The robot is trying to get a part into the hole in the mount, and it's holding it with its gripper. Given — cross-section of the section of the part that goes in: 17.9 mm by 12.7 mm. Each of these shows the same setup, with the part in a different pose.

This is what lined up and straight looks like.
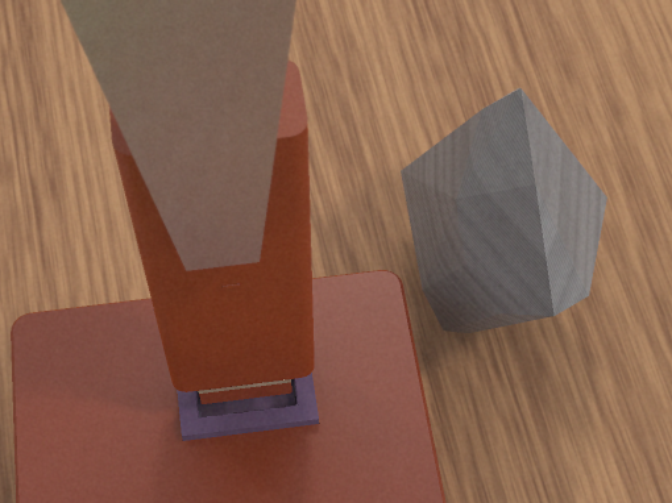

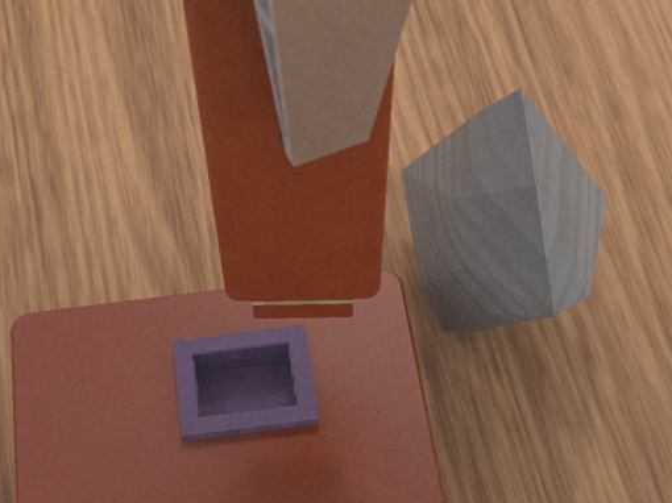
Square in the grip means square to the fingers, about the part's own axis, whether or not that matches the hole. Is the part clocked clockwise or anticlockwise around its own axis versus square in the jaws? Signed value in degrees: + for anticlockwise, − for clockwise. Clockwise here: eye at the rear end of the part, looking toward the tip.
-23.1
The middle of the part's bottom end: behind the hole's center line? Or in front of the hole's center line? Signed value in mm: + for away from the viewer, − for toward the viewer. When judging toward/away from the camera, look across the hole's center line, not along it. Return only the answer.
+3.8
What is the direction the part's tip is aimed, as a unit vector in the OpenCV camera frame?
[0.02, 0.42, 0.91]

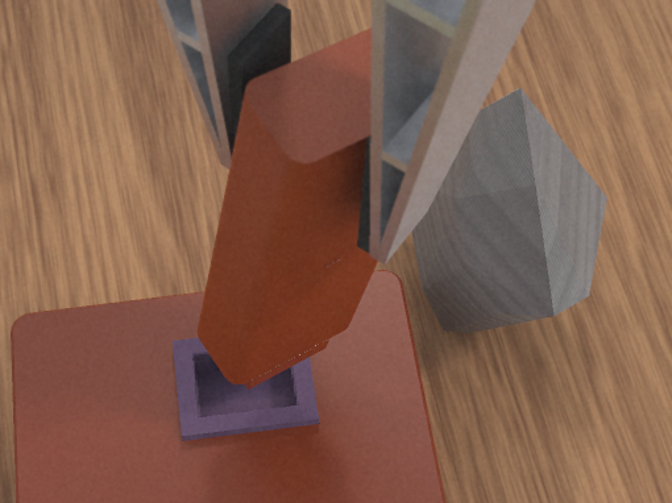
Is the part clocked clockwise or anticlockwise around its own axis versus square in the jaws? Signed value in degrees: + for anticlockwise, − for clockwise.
-20.1
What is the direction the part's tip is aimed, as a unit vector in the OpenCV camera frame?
[-0.17, 0.35, 0.92]

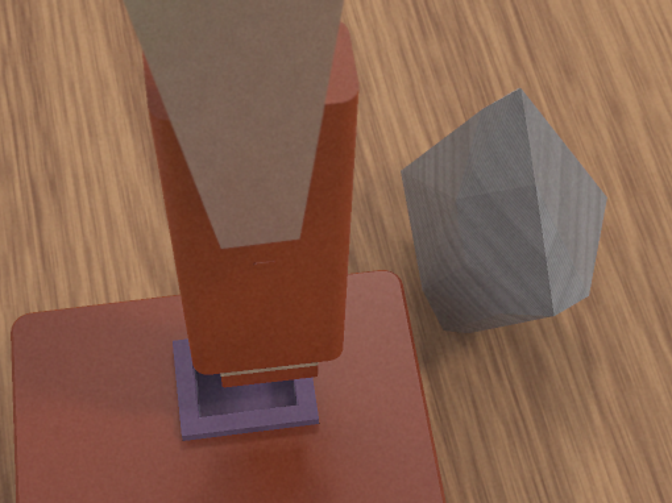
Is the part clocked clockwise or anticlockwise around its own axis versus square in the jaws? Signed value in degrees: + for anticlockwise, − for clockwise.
0.0
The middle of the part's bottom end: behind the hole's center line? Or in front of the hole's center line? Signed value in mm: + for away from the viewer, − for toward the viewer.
-3.5
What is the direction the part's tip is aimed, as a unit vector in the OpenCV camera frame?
[0.00, 0.40, 0.92]

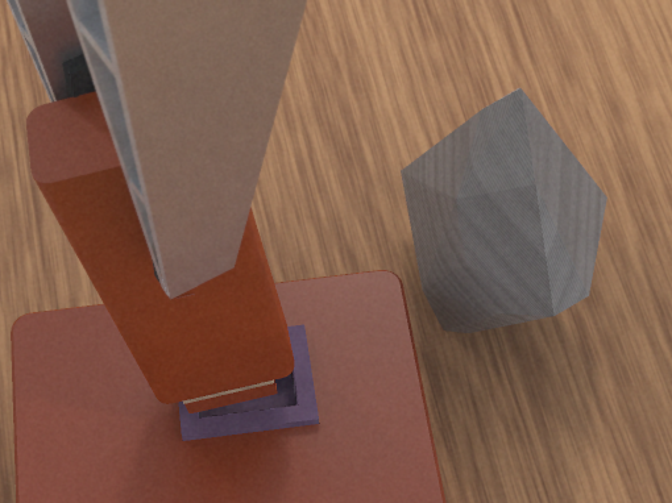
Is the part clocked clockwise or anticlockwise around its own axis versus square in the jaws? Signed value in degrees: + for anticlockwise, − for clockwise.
-22.0
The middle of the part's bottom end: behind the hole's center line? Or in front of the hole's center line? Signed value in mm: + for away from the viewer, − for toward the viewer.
-0.4
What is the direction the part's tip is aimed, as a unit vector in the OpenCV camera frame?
[0.14, 0.40, 0.91]

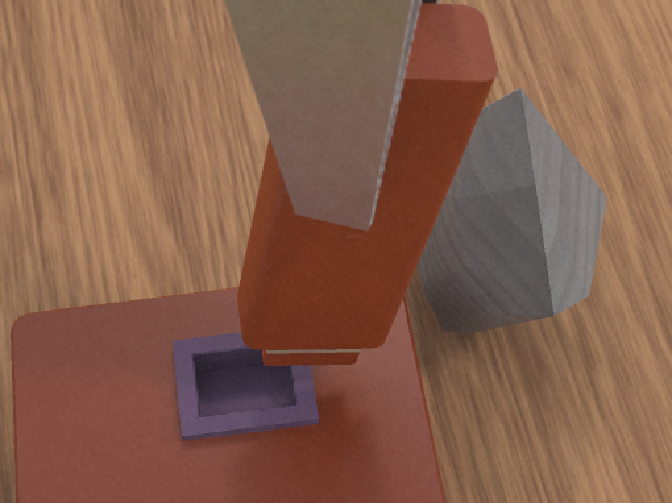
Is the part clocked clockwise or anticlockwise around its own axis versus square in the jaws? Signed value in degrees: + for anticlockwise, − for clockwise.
+23.1
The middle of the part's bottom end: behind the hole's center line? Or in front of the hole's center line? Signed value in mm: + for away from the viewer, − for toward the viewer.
+1.7
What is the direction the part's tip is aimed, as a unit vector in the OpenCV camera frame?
[-0.16, 0.44, 0.88]
